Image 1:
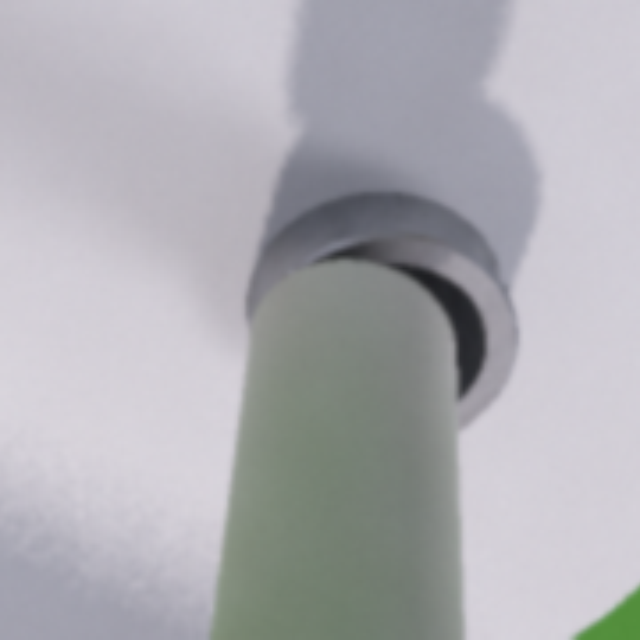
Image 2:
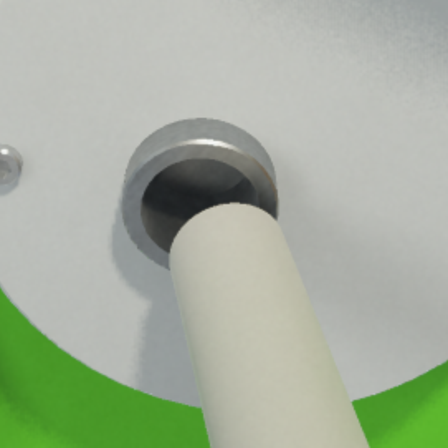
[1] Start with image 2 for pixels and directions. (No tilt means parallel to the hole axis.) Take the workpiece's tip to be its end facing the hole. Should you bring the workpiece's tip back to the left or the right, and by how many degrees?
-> The right, 10°
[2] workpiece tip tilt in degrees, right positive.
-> -10
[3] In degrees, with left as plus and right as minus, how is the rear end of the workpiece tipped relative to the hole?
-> -10°
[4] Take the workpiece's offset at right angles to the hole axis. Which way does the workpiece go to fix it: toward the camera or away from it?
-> Toward the camera, 4 mm.
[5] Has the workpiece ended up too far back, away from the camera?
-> Yes
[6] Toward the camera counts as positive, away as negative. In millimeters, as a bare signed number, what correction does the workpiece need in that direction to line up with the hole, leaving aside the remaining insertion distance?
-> 4
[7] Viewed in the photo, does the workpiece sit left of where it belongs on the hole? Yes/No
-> No
